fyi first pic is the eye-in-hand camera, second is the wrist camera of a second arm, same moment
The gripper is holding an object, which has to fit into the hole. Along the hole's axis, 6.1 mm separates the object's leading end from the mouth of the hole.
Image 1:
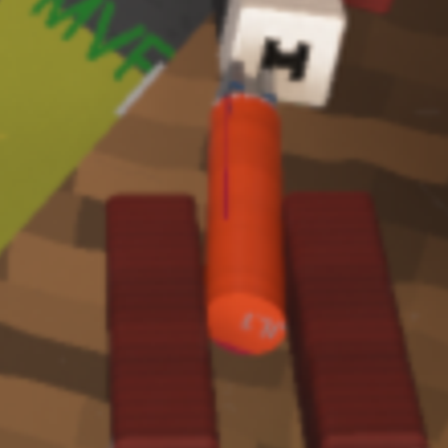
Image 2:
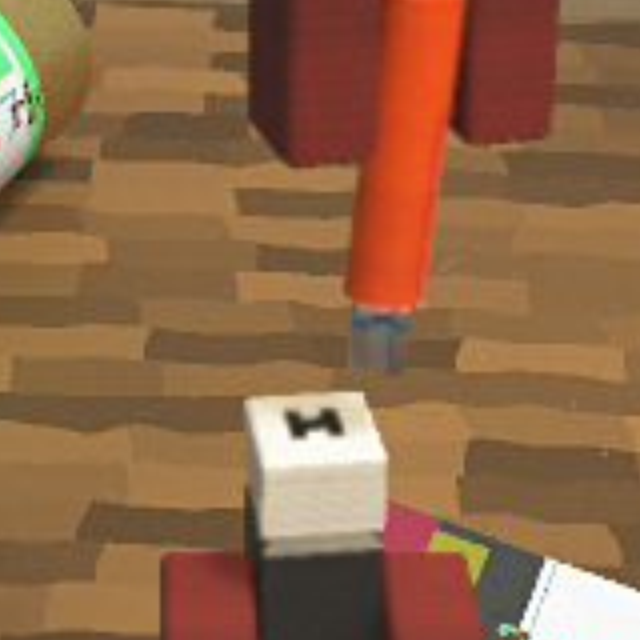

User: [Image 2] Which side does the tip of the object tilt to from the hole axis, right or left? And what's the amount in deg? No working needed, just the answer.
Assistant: Left, 5°
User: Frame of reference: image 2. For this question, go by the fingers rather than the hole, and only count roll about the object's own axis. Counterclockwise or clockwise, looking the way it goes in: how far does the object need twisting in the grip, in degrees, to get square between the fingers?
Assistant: counterclockwise, 20 degrees
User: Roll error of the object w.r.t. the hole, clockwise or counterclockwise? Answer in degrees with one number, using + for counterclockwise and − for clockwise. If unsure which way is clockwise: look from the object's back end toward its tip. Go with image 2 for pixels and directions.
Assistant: -10
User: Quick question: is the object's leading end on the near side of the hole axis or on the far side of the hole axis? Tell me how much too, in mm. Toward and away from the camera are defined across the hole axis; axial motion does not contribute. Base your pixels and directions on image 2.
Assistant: Near side, 0.2 mm
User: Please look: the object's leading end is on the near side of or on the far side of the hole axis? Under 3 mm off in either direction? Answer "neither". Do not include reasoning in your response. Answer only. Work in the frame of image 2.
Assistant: neither
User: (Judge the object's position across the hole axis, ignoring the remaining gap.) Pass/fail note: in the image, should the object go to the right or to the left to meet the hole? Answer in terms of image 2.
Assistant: To the left
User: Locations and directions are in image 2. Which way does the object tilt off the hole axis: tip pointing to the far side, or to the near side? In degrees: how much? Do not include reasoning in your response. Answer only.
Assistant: Near side, 1°
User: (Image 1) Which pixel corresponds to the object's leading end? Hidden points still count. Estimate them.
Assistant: x=245, y=82
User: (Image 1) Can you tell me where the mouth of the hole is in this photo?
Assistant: x=284, y=59
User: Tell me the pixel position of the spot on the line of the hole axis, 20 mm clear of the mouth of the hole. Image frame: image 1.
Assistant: x=309, y=198
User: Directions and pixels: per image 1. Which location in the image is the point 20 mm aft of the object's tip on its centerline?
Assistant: x=244, y=226
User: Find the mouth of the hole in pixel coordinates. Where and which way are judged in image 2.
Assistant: x=314, y=424
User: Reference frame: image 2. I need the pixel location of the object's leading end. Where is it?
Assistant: x=374, y=361
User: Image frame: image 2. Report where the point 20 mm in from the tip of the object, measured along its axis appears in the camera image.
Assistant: x=404, y=128
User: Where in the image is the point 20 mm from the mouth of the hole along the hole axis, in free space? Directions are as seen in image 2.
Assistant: x=318, y=197
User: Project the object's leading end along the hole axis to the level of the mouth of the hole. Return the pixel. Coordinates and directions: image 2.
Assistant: x=372, y=428
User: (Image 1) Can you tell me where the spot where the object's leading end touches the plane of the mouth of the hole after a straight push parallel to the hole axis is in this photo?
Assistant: x=239, y=43
